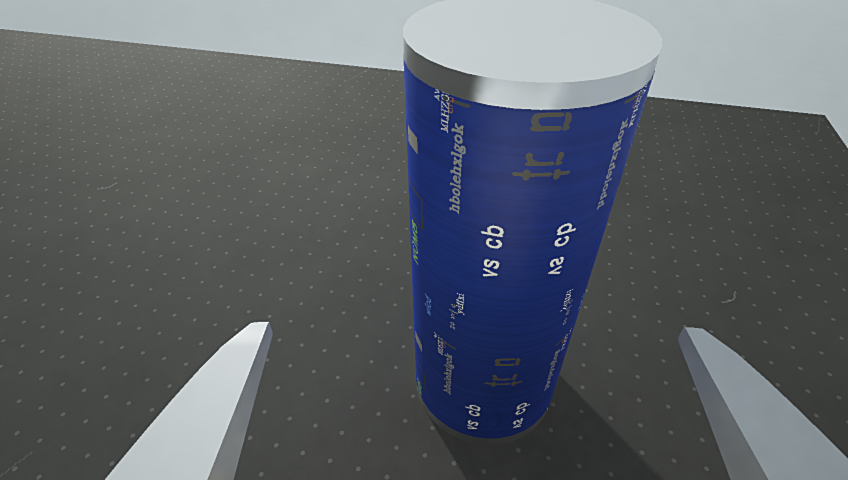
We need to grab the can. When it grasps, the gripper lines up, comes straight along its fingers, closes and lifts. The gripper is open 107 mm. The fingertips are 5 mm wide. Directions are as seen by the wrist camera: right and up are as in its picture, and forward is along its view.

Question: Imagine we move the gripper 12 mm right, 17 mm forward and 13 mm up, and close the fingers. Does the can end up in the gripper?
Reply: Yes

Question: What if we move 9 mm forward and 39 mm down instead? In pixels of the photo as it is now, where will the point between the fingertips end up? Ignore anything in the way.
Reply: [470, 464]

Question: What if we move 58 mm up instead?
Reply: [473, 109]

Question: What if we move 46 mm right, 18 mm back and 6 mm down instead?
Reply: [685, 372]
